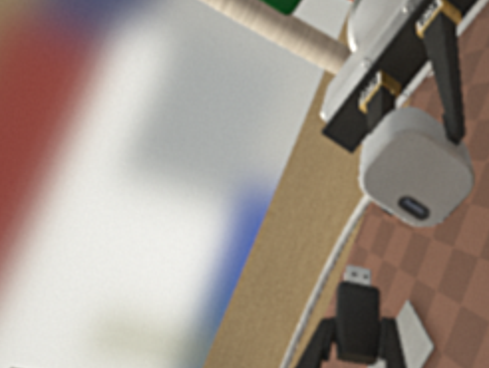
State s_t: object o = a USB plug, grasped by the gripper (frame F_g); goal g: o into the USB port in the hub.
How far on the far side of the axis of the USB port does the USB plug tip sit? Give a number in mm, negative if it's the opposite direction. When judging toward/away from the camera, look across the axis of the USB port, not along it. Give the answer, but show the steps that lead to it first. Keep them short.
Leading end at [358, 269], USB port at [414, 208]
Gap along the axis ≈ 1.6 mm
Pushed straight in, it lands at [358, 265]
Its miss has a component of 57.5 px to the far side
Scale that way ≈ 2.7 px/mm
Offset = 57.5 / 2.7 = 21.3 mm
Answer: 21.3
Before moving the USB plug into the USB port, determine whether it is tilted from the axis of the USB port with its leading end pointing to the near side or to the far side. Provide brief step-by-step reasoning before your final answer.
Leading end at [358, 269]
20 mm back along its center line: [357, 327]
If it were straight, that would be at [355, 316]
The difference has a component of 12.4 px to the far side
At about 2.62 px/mm, that's 12.4 / 2.62 = 4.7 mm
Its rear end leans asin(4.7 / 20) = 14° that way, so its leading end points to the near side
Answer: Near side
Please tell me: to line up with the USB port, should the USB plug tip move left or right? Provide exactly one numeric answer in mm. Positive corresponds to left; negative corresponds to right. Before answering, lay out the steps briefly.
Leading end at [358, 269], USB port at [414, 208]
Gap along the axis ≈ 1.6 mm
Pushed straight in, it lands at [358, 265]
Its miss has a component of 55.3 px left
Scale that way ≈ 3.34 px/mm
Offset = 55.3 / 3.34 = 16.6 mm
Answer: -16.6
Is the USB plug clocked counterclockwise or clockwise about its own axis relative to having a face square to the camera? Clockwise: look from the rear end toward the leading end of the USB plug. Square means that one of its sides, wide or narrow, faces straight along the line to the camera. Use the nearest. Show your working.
Across its leading end, its midline runs from [345, 266] to [371, 271]
Square to the camera, that would run from [345, 269] to [371, 269]
So it's rolled about 20° clockwise
Answer: Clockwise
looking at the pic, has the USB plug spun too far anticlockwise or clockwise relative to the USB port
anticlockwise
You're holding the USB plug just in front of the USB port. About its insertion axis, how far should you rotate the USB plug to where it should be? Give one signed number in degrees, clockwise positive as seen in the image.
+15°
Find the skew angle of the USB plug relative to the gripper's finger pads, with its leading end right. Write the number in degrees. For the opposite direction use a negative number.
-2
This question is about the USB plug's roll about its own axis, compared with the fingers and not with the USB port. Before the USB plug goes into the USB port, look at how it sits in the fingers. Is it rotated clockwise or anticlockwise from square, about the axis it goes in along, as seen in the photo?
It's rotated clockwise from square.
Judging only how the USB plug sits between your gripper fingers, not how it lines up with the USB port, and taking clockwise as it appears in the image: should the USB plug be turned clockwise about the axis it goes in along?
No
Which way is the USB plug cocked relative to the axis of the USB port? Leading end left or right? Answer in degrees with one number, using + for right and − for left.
-2
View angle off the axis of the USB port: 33°
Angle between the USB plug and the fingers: 31°
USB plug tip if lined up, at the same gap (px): [414, 211]
